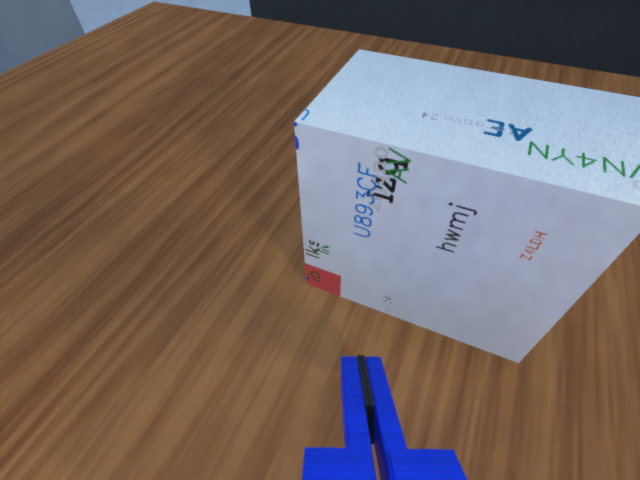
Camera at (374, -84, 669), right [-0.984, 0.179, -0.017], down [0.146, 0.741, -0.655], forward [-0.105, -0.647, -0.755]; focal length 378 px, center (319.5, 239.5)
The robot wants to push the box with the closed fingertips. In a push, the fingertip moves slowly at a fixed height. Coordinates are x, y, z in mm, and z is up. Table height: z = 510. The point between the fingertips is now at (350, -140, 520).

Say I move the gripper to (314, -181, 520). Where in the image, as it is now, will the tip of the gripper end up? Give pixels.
(413, 275)

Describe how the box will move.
It slides along with almost no turn.
